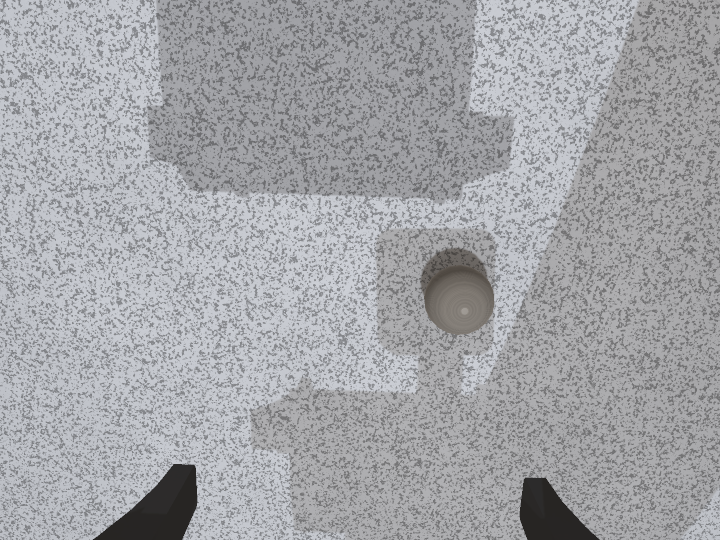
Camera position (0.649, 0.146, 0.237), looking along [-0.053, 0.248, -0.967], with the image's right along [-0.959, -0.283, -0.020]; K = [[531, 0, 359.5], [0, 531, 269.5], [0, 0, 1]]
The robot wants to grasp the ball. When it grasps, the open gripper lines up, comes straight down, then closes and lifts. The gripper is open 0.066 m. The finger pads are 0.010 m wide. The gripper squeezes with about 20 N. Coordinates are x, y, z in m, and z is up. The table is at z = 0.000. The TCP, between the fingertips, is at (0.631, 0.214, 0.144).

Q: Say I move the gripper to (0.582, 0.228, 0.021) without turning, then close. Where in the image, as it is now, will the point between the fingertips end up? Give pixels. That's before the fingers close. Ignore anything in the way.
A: (462, 362)

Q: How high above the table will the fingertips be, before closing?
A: 0.021 m

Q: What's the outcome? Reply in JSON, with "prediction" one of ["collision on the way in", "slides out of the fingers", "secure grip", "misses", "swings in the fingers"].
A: {"prediction": "misses"}

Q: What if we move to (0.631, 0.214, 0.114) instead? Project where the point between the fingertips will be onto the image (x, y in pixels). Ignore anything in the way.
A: (361, 412)

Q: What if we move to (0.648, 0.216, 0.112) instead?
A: (293, 397)

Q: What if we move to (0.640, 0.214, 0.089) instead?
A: (332, 362)

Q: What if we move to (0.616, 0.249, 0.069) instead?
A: (374, 444)

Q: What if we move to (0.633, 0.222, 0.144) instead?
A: (335, 520)

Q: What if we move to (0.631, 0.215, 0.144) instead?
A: (356, 496)
